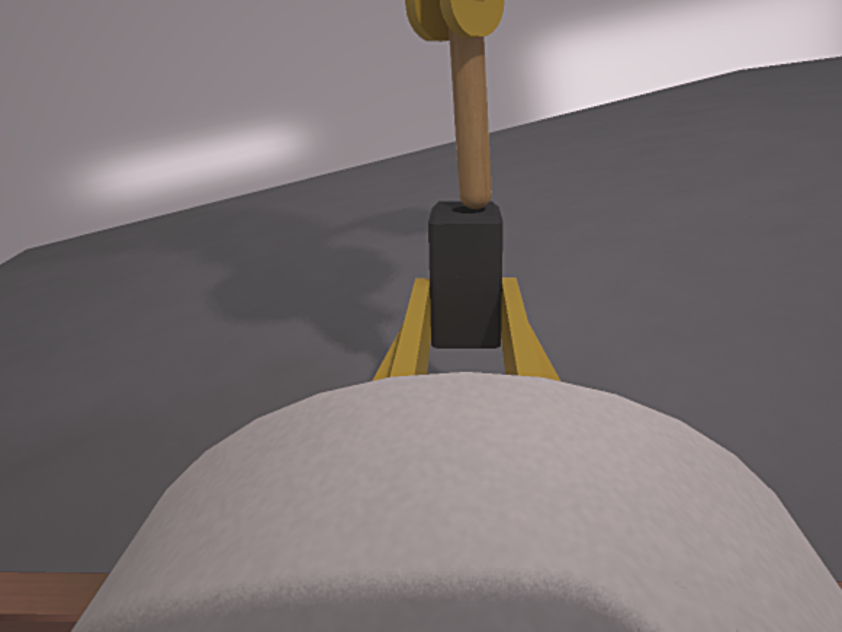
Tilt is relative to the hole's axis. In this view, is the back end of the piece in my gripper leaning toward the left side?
Yes
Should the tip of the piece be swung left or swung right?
It should be swung left.
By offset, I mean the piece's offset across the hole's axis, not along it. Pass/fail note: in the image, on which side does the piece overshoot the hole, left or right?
Right
